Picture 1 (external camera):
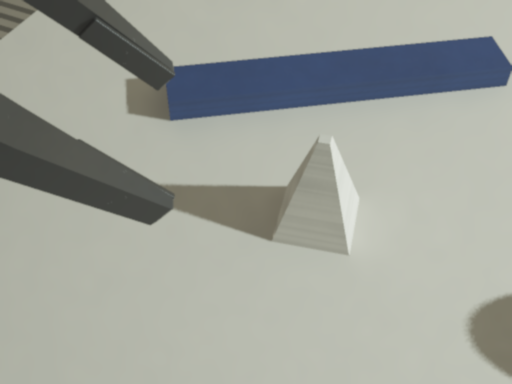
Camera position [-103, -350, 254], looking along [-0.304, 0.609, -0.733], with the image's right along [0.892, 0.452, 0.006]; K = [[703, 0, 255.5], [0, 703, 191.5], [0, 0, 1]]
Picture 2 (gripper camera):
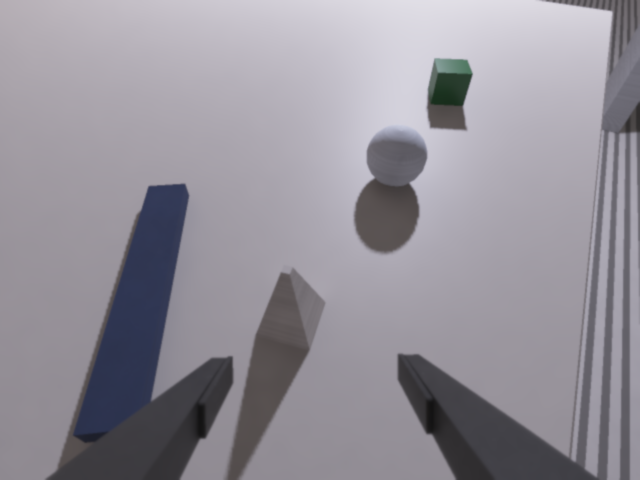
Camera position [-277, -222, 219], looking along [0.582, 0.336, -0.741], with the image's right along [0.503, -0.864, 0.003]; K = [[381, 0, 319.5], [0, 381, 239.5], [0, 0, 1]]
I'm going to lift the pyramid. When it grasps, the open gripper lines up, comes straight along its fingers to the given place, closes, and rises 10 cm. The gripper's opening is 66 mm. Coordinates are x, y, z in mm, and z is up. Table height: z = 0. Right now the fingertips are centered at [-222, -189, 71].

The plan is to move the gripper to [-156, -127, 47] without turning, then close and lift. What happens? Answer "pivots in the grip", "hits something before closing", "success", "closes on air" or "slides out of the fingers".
closes on air

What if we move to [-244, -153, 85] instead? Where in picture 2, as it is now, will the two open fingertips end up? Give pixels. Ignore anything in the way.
[115, 357] and [292, 354]

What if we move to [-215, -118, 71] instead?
[126, 284] and [266, 282]

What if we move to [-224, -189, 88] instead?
[222, 353] and [402, 350]

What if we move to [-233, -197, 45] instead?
[242, 427] and [396, 424]

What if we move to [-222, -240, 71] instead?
[346, 439] and [529, 435]

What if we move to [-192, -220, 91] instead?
[339, 320] and [511, 318]

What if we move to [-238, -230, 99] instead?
[295, 444] and [524, 439]
